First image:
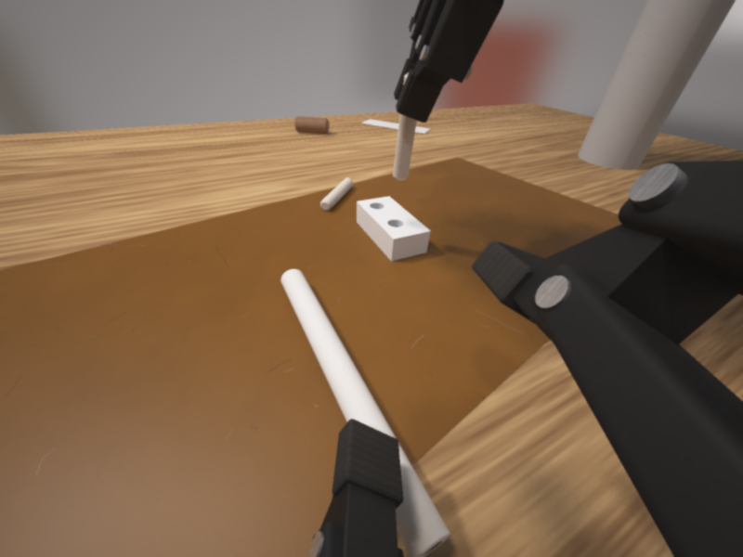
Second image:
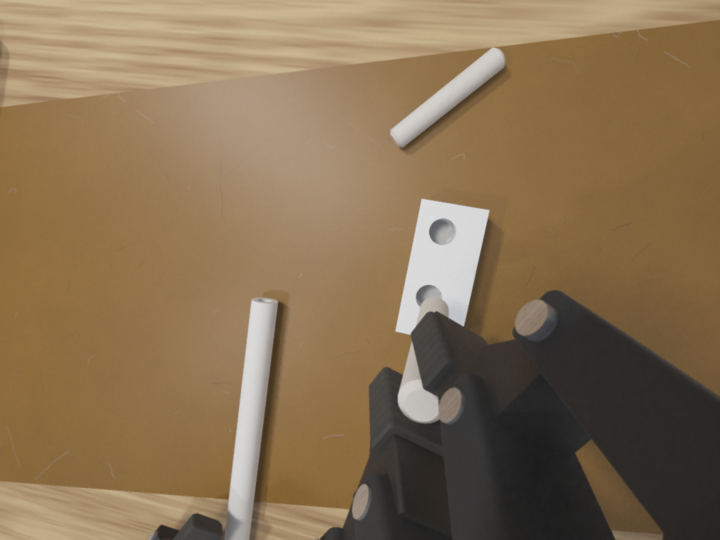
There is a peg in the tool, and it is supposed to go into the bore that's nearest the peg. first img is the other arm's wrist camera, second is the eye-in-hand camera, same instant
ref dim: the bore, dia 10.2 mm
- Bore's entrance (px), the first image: (395, 223)
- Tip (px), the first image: (400, 177)
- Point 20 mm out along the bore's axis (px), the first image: (398, 192)
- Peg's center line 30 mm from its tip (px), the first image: (407, 122)
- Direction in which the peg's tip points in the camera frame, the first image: [-0.06, 0.66, 0.75]
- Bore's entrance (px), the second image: (428, 297)
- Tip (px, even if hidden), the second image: (434, 309)
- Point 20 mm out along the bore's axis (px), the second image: (431, 306)
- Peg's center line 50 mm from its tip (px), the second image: (421, 403)
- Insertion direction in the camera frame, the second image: [0.15, -0.08, 0.99]
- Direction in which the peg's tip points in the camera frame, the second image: [0.24, -0.23, 0.94]
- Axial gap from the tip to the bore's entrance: 29 mm
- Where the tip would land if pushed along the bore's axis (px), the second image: (430, 295)
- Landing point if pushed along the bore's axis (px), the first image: (395, 222)
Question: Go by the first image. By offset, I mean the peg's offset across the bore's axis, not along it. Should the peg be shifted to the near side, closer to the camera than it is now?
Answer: Yes
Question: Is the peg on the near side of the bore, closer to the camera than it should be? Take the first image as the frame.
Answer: No
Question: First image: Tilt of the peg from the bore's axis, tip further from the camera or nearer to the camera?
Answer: Further
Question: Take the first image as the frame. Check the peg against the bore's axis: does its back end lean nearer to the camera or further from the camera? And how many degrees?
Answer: Nearer, 10°
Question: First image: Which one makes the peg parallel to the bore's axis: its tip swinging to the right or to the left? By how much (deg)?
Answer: Right, 2°
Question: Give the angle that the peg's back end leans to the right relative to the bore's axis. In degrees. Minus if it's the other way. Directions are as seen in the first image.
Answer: 2
